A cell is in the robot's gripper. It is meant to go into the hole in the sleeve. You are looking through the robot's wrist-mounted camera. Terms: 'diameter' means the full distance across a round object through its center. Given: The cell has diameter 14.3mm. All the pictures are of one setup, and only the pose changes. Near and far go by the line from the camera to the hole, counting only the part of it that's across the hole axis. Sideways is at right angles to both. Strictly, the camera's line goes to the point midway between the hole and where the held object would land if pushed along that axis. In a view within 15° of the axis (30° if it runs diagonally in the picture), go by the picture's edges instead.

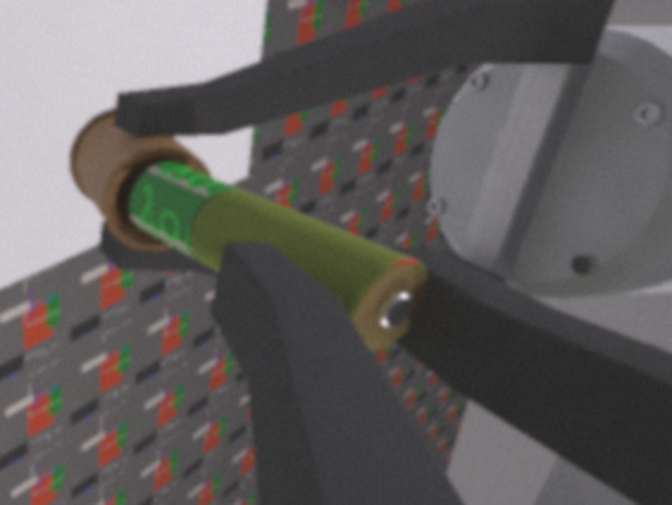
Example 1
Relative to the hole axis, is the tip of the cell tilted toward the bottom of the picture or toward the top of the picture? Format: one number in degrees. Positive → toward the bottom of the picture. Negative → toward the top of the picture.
-1.2

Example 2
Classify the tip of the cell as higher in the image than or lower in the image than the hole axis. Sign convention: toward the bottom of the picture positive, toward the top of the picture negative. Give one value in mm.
-1.6

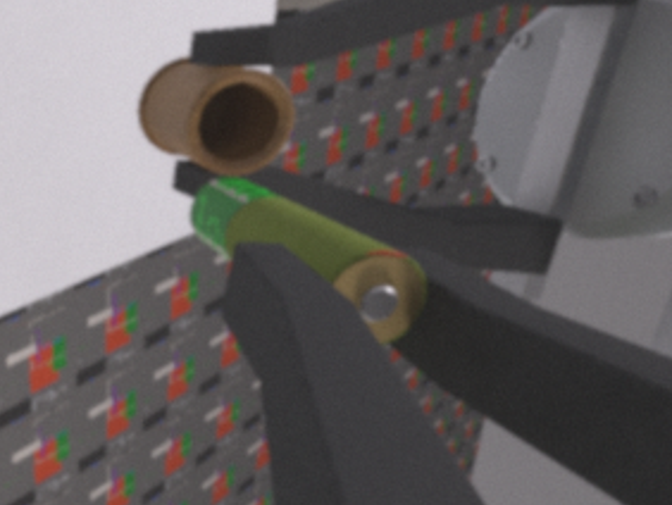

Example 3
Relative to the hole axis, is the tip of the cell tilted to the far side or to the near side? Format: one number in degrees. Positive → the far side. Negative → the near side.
-1.1

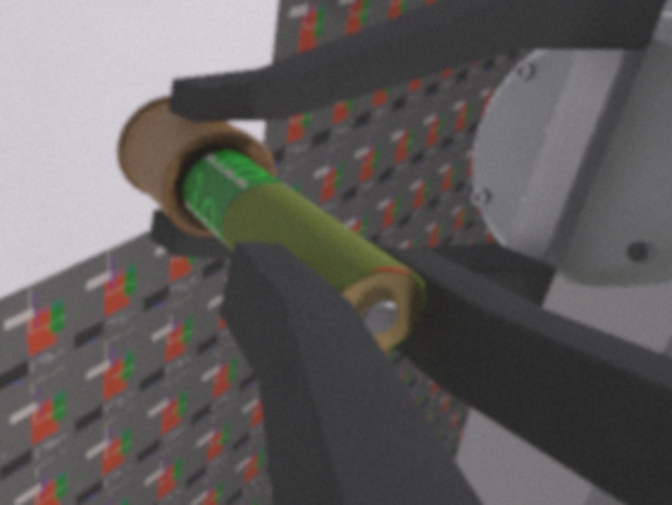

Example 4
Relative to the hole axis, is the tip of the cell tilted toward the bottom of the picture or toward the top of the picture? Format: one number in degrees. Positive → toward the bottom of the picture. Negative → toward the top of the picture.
-4.6

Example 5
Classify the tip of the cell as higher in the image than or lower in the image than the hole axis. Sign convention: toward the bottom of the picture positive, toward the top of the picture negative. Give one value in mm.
-0.1

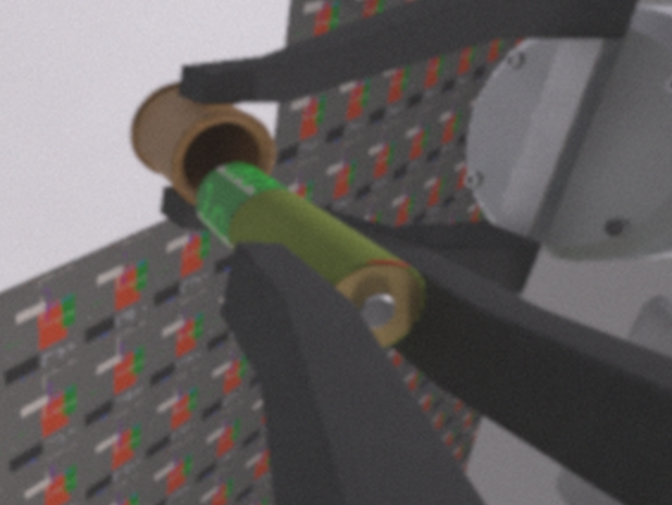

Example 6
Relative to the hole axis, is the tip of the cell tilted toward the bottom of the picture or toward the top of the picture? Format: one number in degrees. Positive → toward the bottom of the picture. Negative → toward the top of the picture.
-0.4

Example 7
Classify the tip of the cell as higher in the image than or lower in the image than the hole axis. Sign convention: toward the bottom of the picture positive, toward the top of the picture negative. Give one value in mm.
3.4

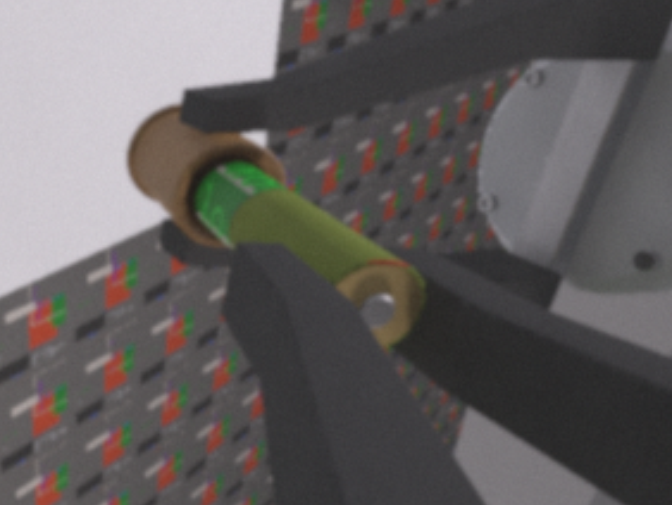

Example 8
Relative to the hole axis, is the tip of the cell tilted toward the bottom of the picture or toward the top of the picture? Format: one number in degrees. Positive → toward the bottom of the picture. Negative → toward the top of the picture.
0.0

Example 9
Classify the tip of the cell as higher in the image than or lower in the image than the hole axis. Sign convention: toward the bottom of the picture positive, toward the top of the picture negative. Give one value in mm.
0.0

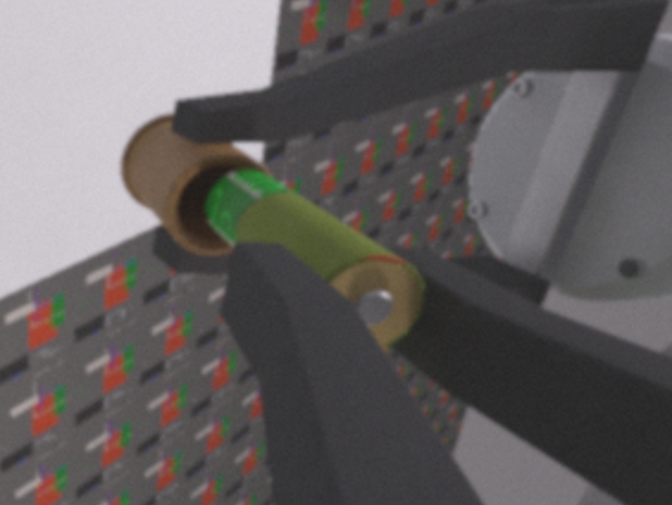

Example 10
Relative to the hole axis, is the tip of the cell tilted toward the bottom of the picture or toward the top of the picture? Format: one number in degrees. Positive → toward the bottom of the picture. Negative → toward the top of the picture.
2.1

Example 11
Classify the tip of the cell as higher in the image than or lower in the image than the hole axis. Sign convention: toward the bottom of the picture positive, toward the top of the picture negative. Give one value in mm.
-1.2

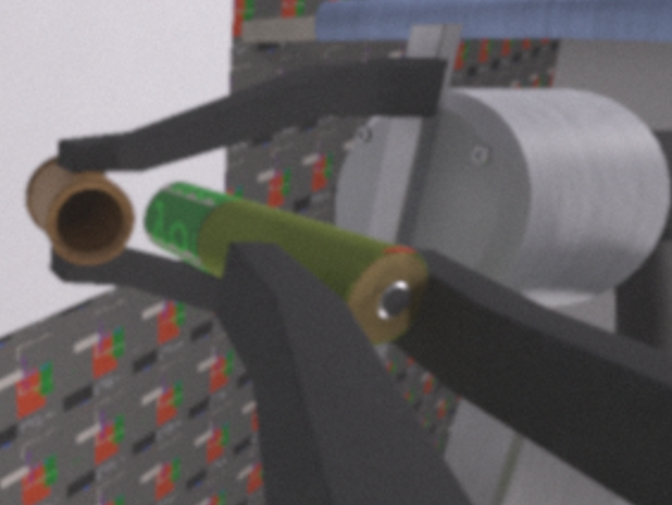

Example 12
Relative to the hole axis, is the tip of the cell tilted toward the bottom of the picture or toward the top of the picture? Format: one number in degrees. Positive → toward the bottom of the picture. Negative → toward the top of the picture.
-0.6

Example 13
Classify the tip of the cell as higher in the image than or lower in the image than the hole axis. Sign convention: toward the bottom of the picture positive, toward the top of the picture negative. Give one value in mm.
-8.8

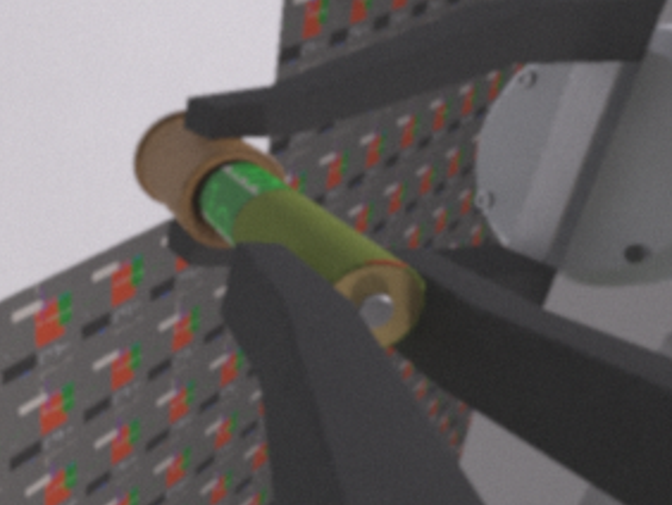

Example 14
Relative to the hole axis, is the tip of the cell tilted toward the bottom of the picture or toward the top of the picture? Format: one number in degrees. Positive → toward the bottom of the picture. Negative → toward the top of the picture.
-0.1

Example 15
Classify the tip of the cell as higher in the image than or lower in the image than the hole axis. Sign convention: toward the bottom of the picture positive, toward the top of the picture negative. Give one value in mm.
-2.7
